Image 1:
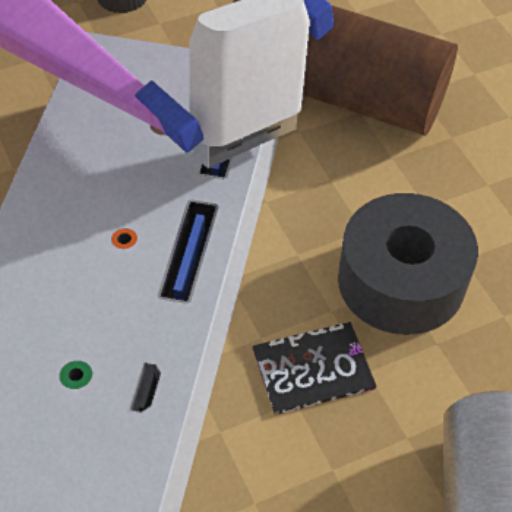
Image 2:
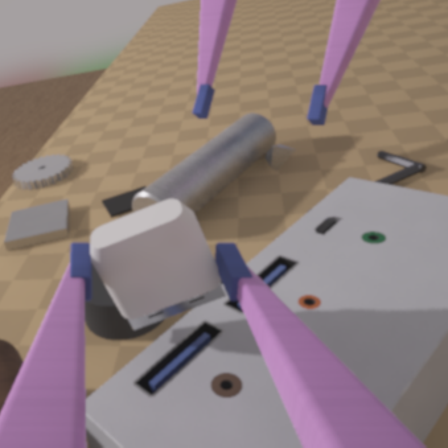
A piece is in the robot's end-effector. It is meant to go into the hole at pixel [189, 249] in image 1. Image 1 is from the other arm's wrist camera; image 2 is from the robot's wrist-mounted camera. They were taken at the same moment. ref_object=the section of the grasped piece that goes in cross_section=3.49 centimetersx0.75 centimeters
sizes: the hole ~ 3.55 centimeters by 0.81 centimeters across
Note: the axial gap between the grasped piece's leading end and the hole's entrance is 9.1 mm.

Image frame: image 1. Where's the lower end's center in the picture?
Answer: (245, 142)
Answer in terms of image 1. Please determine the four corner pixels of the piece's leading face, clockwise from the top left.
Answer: (192, 156), (280, 118), (296, 129), (208, 168)
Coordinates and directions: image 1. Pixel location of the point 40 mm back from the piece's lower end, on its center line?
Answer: (251, 11)
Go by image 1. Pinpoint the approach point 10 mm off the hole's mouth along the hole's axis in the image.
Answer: (186, 227)
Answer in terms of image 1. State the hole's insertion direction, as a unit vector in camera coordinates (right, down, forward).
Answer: [-0.02, 0.48, 0.88]
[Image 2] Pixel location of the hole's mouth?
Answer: (262, 282)
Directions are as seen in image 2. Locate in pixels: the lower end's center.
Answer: (177, 306)
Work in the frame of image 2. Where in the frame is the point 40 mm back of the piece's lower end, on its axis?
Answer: (135, 224)
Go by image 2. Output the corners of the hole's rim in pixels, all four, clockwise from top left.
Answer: (224, 304), (279, 256), (297, 262), (242, 312)
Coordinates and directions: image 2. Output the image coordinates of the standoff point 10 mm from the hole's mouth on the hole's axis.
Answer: (258, 260)
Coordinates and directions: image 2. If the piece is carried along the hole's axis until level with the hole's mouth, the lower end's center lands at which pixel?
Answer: (182, 326)
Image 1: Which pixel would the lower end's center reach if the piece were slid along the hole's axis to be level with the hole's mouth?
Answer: (245, 164)
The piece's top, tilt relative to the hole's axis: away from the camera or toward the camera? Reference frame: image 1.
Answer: away
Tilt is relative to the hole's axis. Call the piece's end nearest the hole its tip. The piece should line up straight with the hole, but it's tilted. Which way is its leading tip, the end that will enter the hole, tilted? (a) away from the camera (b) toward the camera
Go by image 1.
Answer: b
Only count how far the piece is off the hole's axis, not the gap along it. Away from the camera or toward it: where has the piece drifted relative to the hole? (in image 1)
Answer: Away from it
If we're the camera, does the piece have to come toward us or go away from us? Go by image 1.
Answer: toward us
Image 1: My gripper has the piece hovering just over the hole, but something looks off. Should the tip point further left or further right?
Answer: Further right.
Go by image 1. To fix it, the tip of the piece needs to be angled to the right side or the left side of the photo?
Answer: It needs to be angled to the right side.
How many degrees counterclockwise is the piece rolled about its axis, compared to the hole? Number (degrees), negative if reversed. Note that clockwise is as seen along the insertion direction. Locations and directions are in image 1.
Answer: -37.3
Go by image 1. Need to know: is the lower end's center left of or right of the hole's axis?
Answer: right
